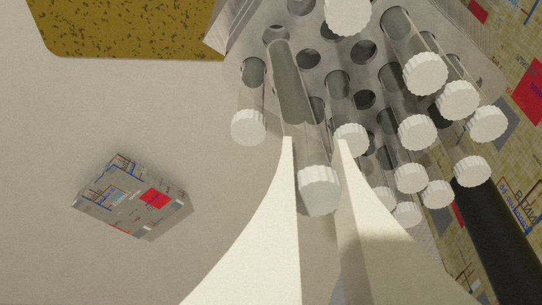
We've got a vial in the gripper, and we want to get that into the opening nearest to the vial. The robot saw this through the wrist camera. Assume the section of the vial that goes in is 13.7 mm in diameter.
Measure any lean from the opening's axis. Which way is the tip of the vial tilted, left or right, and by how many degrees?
Left, 6 degrees

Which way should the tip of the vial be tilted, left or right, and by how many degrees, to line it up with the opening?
Right, 6 degrees

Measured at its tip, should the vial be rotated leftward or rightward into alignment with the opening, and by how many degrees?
Rightward, 6°

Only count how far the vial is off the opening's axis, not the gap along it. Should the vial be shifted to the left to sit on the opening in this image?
Yes
